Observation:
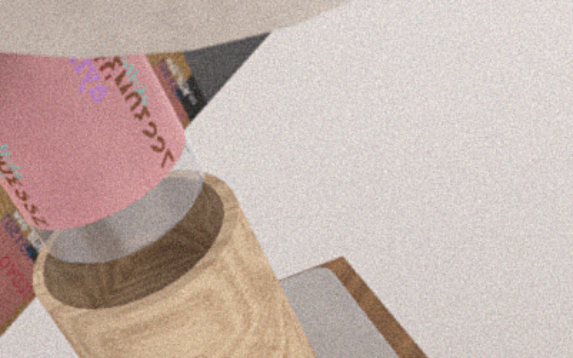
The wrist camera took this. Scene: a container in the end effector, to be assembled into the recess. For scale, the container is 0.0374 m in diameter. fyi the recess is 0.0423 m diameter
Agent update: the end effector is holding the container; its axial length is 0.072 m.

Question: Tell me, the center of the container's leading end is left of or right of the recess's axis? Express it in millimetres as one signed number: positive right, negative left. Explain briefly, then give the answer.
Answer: Bottom at (122, 208), recess at (126, 237)
Gap along the axis ≈ 6.5 mm
Pushed straight in, it lands at (135, 230)
Its miss has a component of 10.4 px right
Scale that way ≈ 4.6 px/mm
Offset = 10.4 / 4.6 = 2.3 mm
Answer: 2.3
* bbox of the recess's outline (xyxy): [43, 177, 223, 308]
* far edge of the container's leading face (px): (103, 178)
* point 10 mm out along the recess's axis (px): (106, 202)
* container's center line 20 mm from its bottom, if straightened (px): (78, 134)
